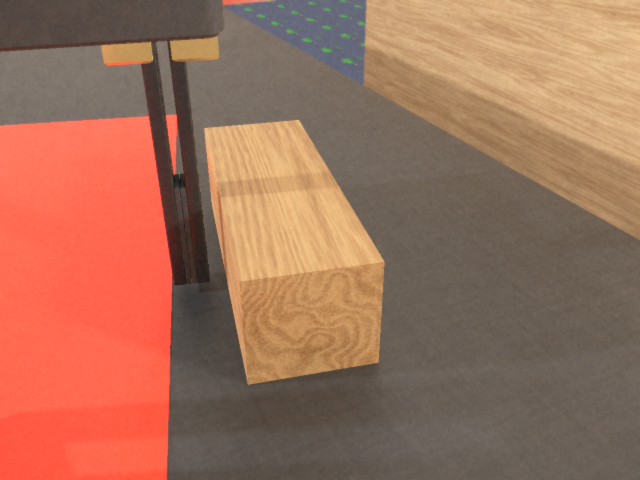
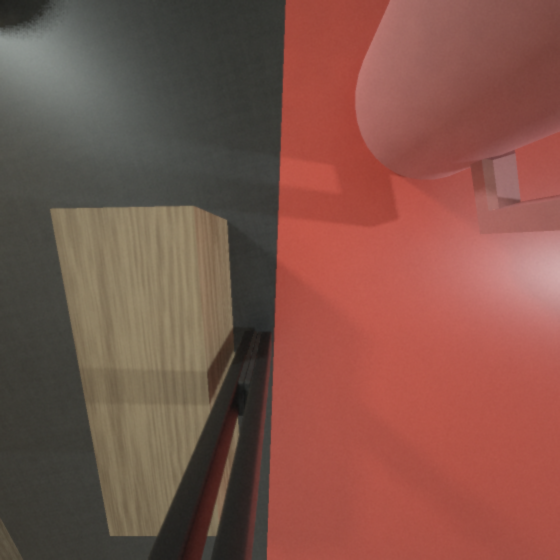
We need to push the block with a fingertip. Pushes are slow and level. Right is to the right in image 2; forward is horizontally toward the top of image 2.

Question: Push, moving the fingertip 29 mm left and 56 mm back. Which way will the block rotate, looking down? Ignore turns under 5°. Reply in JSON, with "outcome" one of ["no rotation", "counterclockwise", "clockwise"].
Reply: {"outcome": "clockwise"}

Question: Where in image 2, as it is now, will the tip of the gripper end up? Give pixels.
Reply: (208, 434)

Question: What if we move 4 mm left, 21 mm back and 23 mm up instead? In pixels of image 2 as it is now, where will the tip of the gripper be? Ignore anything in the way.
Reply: (245, 411)
